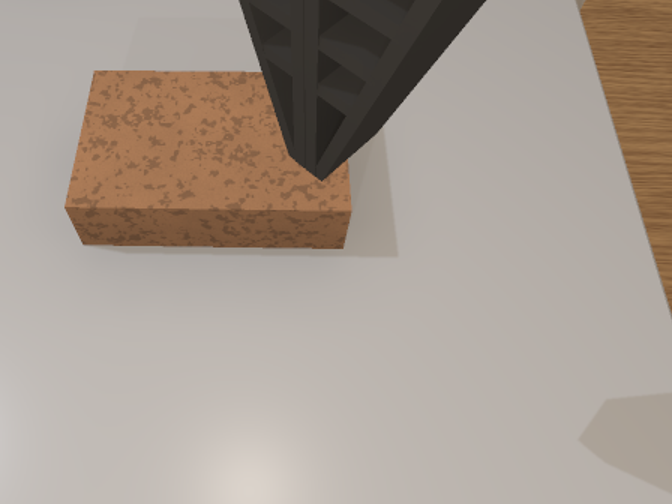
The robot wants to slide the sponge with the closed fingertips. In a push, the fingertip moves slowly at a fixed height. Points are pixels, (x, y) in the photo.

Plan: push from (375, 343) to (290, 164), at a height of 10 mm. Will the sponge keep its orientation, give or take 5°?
No.
